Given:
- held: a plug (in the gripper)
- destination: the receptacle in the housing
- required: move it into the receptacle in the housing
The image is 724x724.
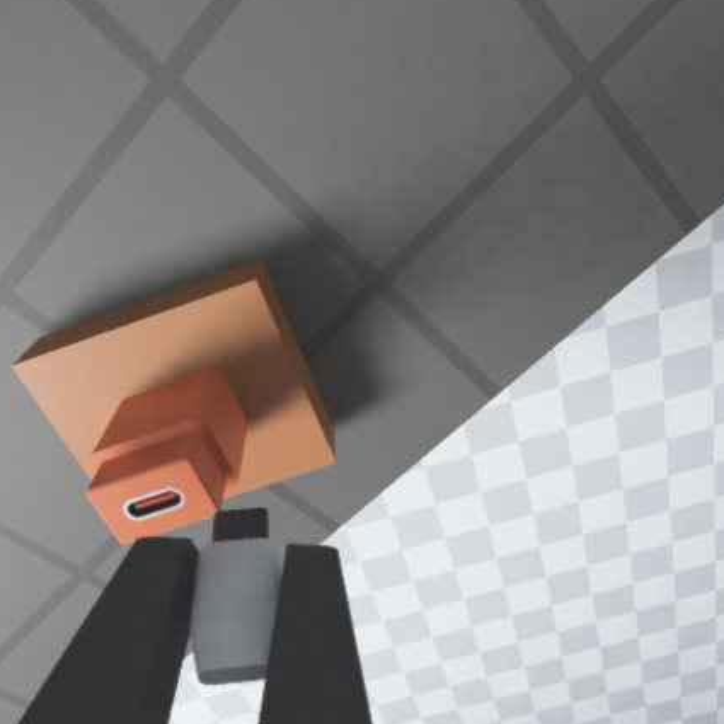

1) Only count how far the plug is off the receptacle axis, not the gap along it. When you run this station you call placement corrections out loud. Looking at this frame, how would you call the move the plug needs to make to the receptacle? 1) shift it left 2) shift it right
1
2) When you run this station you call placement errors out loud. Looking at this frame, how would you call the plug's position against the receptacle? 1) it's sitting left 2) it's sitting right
2
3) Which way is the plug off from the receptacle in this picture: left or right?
right
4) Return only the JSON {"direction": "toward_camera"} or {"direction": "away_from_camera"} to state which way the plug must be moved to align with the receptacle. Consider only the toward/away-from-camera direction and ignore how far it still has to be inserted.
{"direction": "away_from_camera"}
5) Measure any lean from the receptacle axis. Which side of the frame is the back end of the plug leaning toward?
Right
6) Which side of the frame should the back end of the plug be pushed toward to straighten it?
Left
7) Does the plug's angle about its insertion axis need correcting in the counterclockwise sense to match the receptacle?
Yes.
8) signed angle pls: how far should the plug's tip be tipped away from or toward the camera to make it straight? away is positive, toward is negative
+8°
